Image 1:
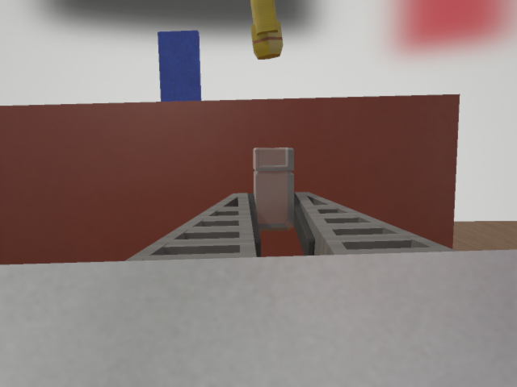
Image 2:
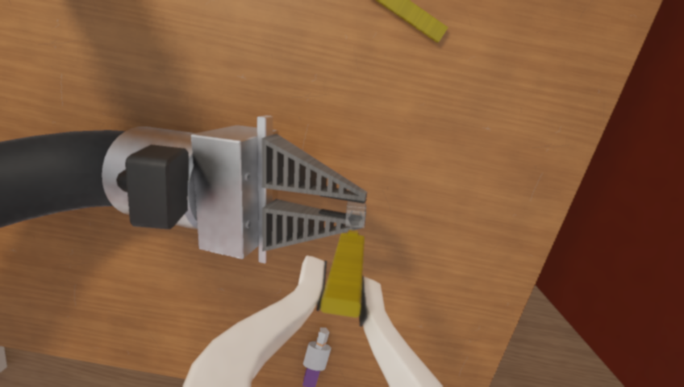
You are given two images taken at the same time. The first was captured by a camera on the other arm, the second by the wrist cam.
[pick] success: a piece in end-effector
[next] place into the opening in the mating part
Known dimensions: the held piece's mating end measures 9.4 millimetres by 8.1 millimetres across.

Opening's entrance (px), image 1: (272, 147)
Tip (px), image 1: (269, 56)
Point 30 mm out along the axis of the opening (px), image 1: (272, 41)
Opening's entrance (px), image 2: (355, 219)
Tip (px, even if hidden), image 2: (352, 236)
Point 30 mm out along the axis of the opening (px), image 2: (354, 241)
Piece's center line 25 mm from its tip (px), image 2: (349, 252)
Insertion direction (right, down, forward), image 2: [0.06, -0.32, 0.94]
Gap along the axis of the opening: 25.6 mm
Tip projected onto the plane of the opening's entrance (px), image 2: (353, 217)
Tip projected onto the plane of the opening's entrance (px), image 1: (269, 148)
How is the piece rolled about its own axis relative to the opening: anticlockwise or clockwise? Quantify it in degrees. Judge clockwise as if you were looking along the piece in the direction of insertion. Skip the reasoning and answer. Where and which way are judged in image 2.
2° clockwise
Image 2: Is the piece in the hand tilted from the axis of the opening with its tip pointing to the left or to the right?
Right
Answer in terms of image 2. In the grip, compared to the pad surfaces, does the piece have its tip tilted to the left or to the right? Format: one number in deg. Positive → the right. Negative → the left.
9
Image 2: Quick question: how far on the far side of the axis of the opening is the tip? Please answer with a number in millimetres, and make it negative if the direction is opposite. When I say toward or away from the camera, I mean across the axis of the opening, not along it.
-1.0
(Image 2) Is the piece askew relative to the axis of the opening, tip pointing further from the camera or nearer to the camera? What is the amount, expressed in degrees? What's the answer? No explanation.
8° further
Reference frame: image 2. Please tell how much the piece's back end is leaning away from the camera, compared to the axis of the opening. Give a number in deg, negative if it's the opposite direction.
-8
